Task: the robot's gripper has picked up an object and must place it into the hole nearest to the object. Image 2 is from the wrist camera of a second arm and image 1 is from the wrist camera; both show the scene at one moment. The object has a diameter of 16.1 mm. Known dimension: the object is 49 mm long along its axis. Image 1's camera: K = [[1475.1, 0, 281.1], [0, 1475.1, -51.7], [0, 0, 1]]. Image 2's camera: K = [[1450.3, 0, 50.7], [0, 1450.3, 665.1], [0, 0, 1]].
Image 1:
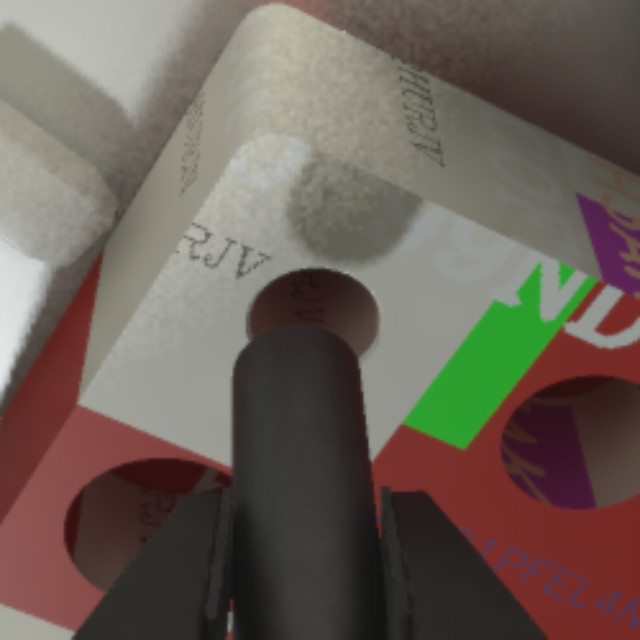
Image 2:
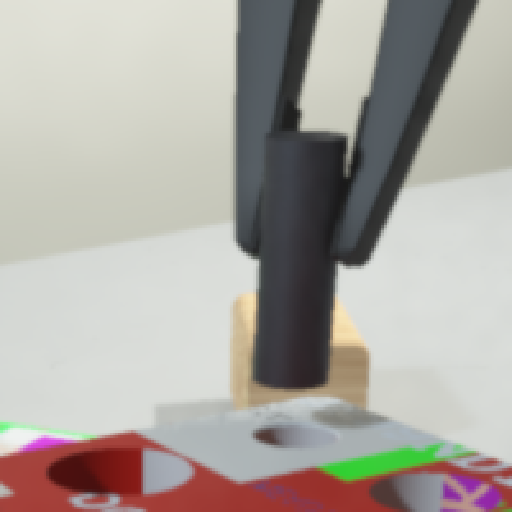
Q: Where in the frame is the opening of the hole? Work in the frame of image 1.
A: (314,323)
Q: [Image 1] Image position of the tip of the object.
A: (296,376)
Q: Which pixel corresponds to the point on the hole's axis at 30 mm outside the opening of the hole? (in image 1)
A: (321,495)
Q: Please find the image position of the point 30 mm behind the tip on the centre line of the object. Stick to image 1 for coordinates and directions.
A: (307,569)
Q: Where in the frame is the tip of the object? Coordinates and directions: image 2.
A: (290,379)
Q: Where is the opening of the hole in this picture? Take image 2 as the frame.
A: (296,435)
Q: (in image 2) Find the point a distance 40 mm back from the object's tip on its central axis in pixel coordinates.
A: (303,180)
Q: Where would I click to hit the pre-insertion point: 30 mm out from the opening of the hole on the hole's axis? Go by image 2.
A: (303,292)
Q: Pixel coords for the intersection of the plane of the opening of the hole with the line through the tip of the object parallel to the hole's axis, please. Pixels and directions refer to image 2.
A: (287,431)
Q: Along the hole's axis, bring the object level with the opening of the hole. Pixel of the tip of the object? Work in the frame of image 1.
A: (295,316)
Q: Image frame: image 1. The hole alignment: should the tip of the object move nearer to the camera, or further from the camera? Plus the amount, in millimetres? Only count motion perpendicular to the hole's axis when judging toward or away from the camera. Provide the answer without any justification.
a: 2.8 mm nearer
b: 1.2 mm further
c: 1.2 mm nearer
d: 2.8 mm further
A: b
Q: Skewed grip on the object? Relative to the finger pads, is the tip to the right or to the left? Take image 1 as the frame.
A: left
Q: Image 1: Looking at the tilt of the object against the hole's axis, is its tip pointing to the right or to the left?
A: left
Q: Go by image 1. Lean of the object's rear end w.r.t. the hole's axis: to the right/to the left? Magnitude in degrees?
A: right, 2°
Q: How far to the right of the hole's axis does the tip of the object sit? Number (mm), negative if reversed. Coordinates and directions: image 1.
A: -2.5
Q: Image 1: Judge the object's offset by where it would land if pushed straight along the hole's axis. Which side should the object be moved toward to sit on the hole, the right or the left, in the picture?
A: right
